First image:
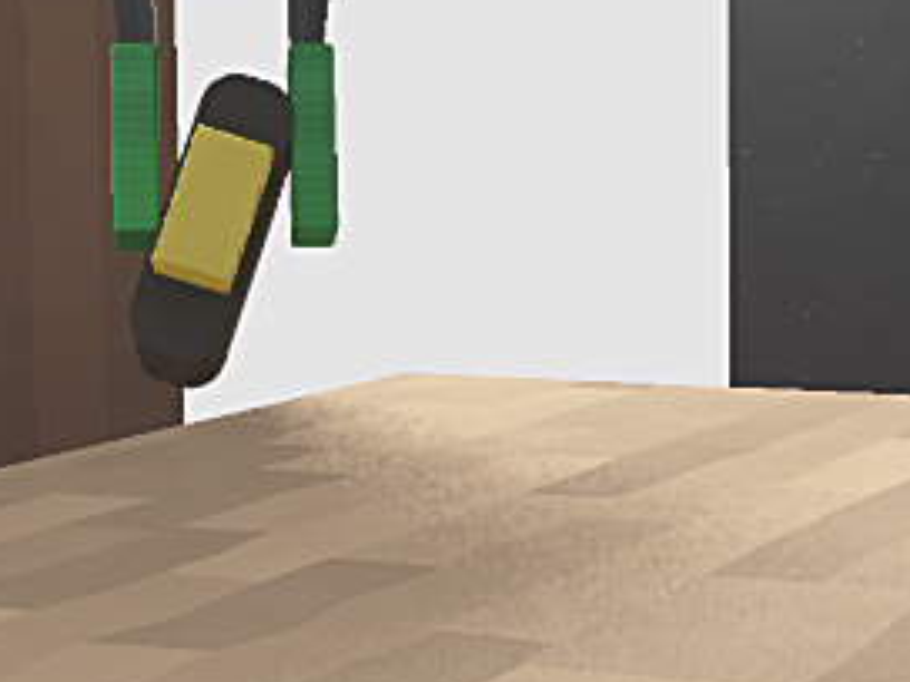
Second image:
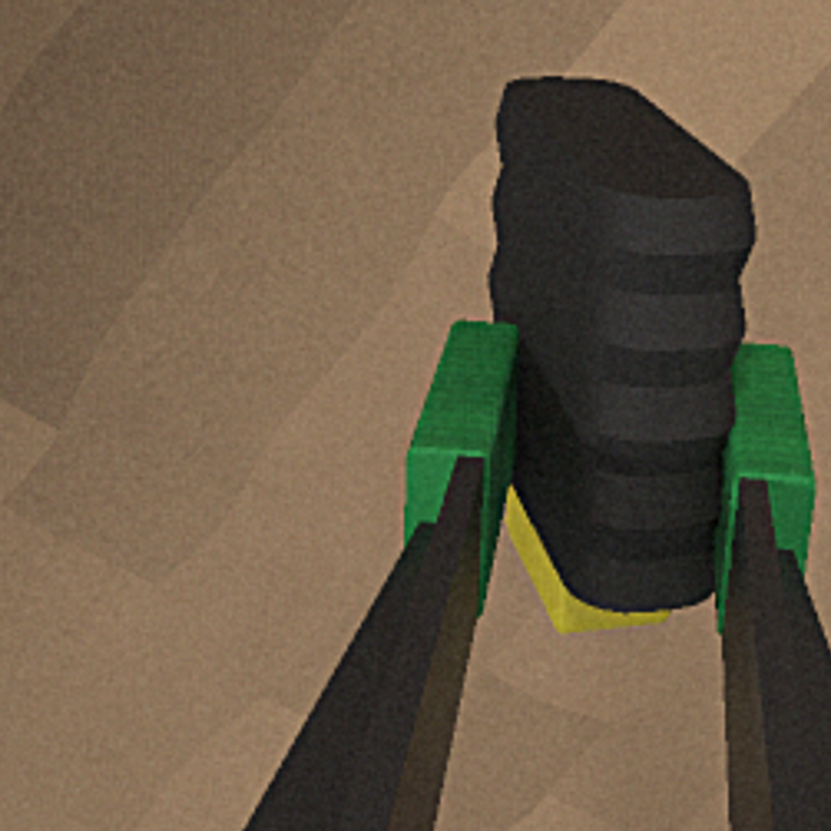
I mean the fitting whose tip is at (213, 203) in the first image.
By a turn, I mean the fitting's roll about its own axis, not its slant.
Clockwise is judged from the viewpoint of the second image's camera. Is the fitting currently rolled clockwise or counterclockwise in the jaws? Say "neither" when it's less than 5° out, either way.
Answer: Counterclockwise
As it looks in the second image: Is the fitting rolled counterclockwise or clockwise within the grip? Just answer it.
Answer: Counterclockwise
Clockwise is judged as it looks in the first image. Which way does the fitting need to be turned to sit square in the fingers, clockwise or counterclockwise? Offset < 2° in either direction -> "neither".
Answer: Counterclockwise
